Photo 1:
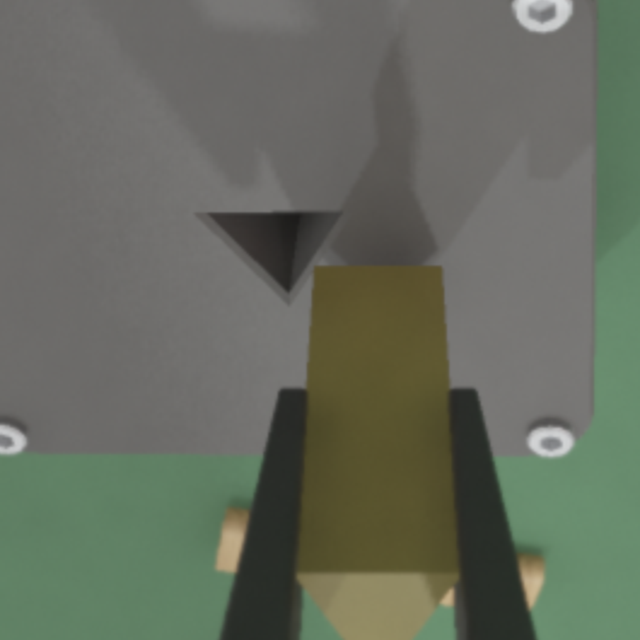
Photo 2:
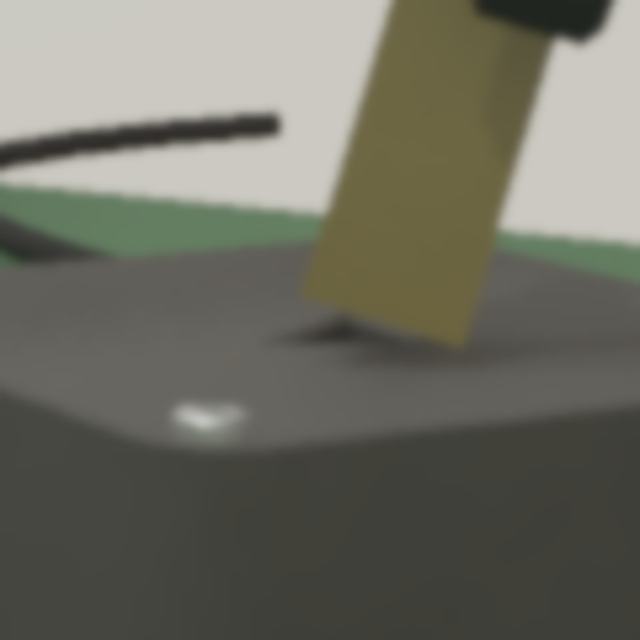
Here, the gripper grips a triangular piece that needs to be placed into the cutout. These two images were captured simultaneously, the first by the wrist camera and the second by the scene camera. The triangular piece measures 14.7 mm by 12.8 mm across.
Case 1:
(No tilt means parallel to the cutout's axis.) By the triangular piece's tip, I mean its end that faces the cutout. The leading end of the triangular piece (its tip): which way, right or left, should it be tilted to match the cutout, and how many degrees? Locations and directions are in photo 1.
Right, 2.1°
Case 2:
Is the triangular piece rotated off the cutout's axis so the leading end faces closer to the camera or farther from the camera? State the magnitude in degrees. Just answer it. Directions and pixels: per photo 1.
farther, 17.1°
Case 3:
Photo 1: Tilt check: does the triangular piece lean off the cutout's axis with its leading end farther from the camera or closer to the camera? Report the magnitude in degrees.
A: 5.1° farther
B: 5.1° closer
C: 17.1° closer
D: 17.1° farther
D
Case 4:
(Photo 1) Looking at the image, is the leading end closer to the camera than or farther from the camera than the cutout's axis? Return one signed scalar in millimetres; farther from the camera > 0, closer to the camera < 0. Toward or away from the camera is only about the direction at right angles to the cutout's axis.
+2.9
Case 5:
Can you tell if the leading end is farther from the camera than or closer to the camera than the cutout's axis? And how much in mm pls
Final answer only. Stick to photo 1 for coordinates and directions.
farther, 2.9 mm
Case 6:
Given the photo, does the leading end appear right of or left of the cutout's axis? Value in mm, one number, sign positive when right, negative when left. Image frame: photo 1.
+12.2
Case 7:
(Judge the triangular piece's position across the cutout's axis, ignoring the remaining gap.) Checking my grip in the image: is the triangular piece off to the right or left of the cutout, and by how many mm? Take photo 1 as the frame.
Right, 12.2 mm
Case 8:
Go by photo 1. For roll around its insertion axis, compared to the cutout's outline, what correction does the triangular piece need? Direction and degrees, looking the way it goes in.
Counterclockwise 4.2°
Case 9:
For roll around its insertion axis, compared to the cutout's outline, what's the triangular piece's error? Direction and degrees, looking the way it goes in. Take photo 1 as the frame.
Clockwise 4.2°
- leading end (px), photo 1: (378, 297)
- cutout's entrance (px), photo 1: (278, 244)
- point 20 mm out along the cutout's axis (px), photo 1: (258, 377)
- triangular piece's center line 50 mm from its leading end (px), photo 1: (378, 581)
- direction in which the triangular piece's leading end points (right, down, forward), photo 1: [0.00, -0.48, 0.87]
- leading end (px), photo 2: (380, 317)
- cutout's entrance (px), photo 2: (356, 333)
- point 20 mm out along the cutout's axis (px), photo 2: (357, 113)
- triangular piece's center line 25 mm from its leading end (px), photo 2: (463, 44)
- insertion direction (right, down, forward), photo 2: [0.00, 1.00, 0.02]
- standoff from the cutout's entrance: 3.7 mm
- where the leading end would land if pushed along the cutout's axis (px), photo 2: (380, 359)
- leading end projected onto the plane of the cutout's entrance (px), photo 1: (380, 274)
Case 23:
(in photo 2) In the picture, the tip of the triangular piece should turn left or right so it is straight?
right
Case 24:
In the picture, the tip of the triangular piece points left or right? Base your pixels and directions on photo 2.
left
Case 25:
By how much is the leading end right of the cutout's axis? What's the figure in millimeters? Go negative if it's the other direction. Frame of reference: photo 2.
+2.1
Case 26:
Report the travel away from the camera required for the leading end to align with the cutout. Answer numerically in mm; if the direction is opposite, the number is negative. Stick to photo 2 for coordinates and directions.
+12.3
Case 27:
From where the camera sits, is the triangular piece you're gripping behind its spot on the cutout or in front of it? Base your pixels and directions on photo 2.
In front
